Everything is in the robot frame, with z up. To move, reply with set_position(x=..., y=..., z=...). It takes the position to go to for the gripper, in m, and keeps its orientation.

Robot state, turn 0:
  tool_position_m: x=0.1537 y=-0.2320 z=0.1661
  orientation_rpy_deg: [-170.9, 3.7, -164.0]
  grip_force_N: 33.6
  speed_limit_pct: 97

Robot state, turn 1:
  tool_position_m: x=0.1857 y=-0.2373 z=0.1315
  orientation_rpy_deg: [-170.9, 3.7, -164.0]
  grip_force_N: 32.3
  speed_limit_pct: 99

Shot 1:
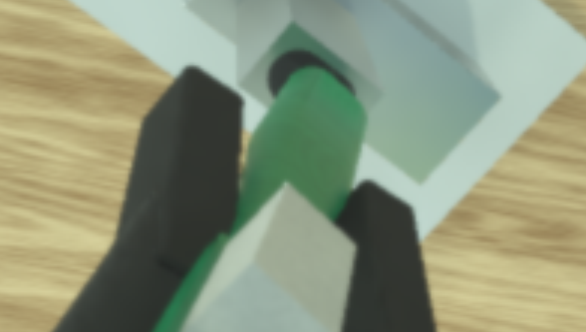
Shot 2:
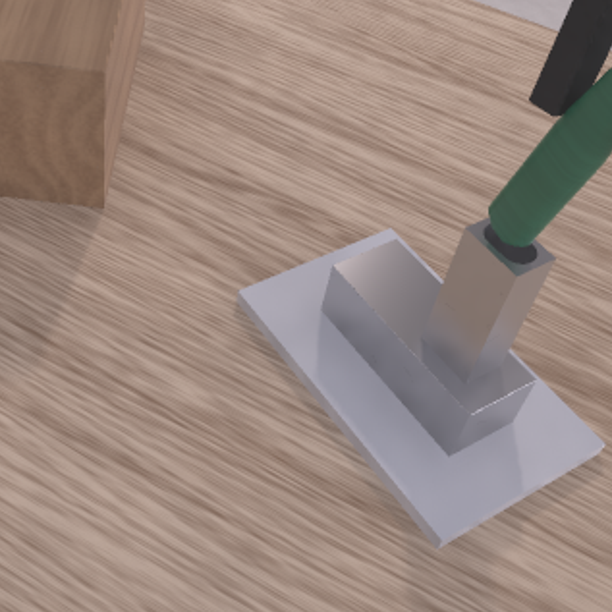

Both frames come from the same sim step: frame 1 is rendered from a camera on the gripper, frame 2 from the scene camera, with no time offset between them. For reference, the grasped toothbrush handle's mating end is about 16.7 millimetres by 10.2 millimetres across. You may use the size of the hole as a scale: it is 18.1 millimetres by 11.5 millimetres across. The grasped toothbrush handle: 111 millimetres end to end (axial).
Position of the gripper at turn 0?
x=0.1537 y=-0.2320 z=0.1661
